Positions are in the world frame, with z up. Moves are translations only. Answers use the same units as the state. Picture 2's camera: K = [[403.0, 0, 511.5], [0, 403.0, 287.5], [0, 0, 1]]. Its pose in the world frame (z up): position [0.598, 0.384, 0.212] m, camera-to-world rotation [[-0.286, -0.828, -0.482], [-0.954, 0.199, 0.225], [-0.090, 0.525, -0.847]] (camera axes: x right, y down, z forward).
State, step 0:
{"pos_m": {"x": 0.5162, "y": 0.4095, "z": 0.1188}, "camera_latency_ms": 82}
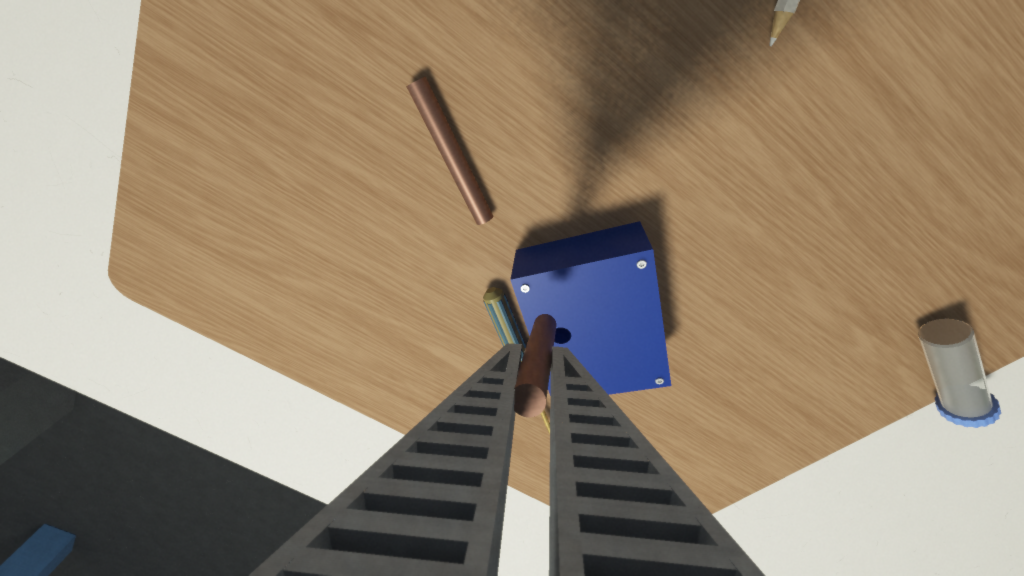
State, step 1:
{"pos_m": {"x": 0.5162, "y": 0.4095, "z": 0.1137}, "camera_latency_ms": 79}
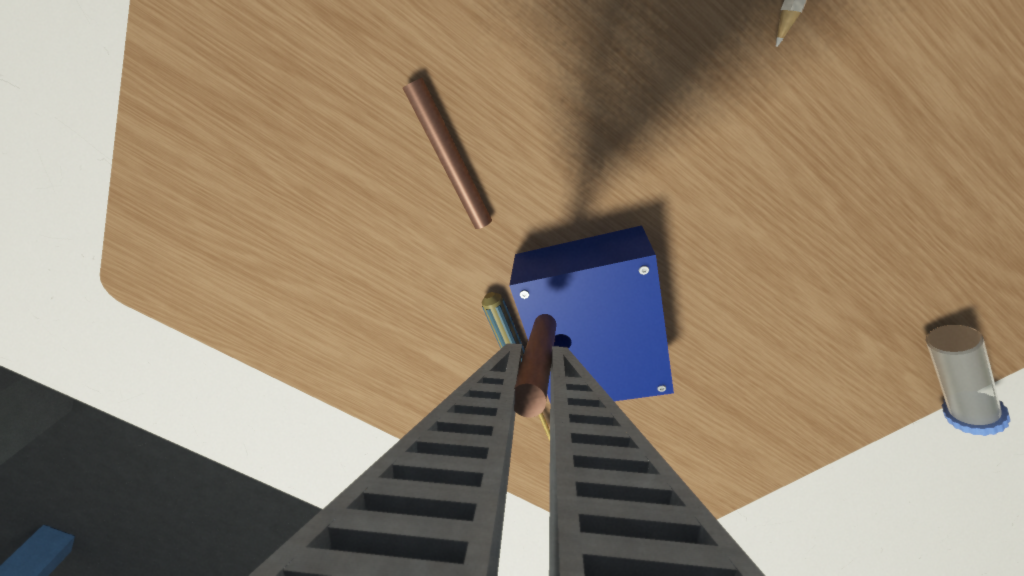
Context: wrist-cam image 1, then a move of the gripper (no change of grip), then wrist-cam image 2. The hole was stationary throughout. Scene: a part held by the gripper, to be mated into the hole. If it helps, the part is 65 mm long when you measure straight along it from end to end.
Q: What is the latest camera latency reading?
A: 79 ms

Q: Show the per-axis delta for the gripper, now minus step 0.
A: {"x": 0.0000, "y": 0.0000, "z": -0.0051}

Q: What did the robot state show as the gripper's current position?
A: {"x": 0.5162, "y": 0.4095, "z": 0.1137}
